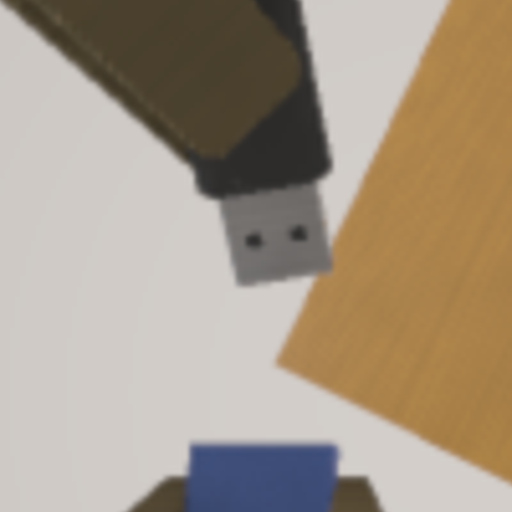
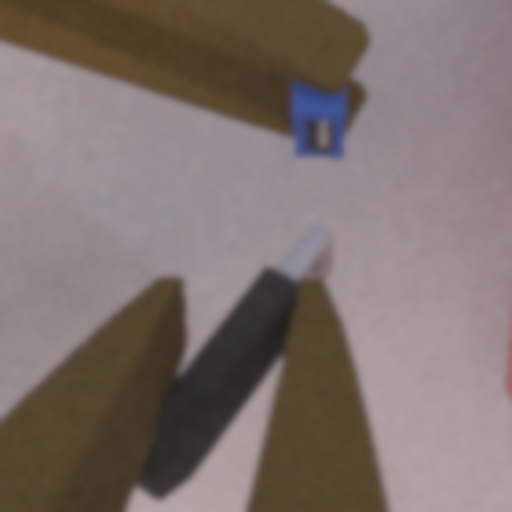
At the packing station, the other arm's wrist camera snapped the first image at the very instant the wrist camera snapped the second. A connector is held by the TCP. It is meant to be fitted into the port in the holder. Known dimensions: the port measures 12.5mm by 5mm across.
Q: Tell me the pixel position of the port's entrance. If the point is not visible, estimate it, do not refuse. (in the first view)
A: [265, 444]

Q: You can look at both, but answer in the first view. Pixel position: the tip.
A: [286, 274]

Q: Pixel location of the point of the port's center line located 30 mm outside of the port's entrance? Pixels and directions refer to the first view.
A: [269, 200]

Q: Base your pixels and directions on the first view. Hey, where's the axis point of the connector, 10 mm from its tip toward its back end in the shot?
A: [269, 197]

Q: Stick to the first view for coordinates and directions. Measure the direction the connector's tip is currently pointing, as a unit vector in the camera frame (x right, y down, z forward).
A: [0.14, 0.89, 0.43]

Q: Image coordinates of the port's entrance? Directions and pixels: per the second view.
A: [318, 136]

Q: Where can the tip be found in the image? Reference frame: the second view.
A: [323, 245]

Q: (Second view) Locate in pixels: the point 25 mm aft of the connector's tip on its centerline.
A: [242, 351]

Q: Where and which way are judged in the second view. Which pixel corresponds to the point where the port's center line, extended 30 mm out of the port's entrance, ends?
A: [311, 288]

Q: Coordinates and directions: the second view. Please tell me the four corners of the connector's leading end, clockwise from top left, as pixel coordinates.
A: [312, 221], [334, 233], [334, 268], [313, 257]

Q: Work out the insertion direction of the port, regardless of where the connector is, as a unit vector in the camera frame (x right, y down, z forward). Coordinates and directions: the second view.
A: [0.01, -0.92, 0.39]

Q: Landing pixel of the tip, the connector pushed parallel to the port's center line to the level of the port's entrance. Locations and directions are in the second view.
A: [327, 142]

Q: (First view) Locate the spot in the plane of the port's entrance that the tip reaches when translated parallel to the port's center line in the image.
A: [284, 445]

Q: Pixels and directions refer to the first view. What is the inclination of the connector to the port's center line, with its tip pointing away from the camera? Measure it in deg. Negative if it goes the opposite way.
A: 30

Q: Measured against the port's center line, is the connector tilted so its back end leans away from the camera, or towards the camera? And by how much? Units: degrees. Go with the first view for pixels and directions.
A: 30° towards

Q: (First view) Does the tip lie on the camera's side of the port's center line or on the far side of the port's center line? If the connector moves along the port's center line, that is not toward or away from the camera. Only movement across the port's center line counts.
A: Far side

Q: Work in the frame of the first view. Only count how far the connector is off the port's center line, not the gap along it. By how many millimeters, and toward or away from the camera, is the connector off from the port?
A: 1.4 mm away from the camera.

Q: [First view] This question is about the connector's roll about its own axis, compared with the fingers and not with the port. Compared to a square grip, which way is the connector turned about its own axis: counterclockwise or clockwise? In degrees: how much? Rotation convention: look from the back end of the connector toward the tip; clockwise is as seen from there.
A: 3° clockwise

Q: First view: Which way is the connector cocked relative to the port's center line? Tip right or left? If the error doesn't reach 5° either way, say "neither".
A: Right

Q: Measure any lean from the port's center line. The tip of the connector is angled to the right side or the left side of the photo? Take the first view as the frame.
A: It is angled to the right side.

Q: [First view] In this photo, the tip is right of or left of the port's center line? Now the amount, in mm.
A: 2.2 mm right

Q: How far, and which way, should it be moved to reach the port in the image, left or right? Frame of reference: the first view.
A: 2.2 mm left
